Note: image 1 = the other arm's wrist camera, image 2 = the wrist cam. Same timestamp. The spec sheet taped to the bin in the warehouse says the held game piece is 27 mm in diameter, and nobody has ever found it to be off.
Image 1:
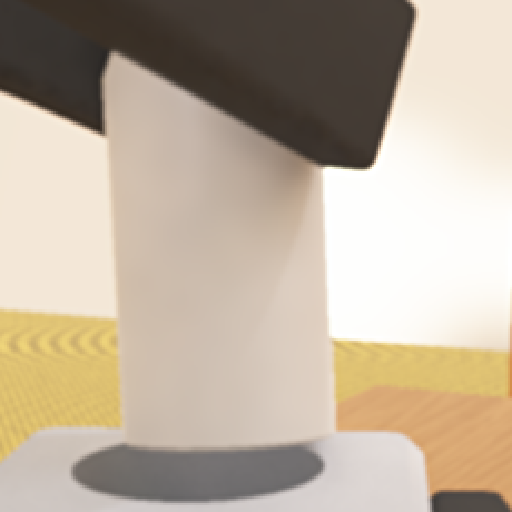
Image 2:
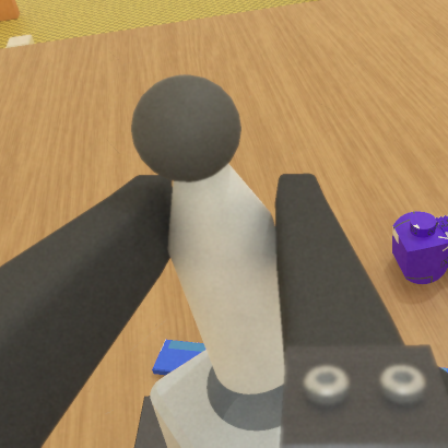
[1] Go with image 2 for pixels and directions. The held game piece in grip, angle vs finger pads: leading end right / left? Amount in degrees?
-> Right, 10 degrees
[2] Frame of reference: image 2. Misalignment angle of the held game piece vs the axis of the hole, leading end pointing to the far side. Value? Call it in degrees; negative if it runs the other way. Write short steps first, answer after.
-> If it were straight, the held game piece would be seen about 37° from end-on
It's seen about 44° from end-on
Its back end leans 44 - 37 = 7° to the far side, so its leading end points to the near side
So: -7
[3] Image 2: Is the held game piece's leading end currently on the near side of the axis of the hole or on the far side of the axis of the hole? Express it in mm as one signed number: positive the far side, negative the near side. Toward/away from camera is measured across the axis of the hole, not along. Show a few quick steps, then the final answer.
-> Image 2: leading end at (260, 355), hole at (262, 378)
Image 1: leading end at (231, 439), hole at (200, 465)
Let g be the gap along the axis, d the offset away from image 2's camera, and s the offset to the right in image 2
s ≈ 0.5 mm
In image 2 it looks 6.2 mm out along the axis: 0.58 g + 0.82 d = 6.2
In image 1 it looks 3.3 mm out along the axis: 0.96 g + 0.22 d - 0.16 s = 3.3
Solving: g = 2.1 mm, d = 6.1 mm
So: +6.1
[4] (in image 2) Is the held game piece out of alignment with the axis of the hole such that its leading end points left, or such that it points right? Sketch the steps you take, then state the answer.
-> Leading end at (260, 355)
50 mm back along its center line: (215, 216)
If it were straight, that would be at (239, 224)
The difference has a component of 23.0 px left
At about 4.17 px/mm, that's 23.0 / 4.17 = 5.5 mm
Its back end leans asin(5.5 / 50) = 6° that way, so its leading end points right
So: Right
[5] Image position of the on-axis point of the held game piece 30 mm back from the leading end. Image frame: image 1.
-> (219, 203)
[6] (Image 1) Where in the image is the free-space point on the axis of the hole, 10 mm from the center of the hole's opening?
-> (198, 387)
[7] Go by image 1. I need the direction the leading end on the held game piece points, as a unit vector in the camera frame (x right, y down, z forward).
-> [0.03, 0.99, 0.10]
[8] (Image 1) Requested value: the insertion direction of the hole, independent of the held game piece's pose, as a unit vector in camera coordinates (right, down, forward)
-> [-0.02, 0.97, 0.24]
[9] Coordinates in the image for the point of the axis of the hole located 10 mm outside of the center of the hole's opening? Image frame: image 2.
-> (258, 355)
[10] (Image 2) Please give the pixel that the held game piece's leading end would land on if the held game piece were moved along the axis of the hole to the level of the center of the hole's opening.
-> (261, 359)
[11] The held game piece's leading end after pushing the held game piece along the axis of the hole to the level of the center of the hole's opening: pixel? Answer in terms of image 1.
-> (231, 454)
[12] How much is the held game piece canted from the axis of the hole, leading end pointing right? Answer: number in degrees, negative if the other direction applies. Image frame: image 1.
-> +2
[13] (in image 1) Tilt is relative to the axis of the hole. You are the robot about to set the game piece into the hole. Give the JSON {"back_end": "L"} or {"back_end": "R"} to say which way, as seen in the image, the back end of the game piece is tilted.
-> {"back_end": "L"}
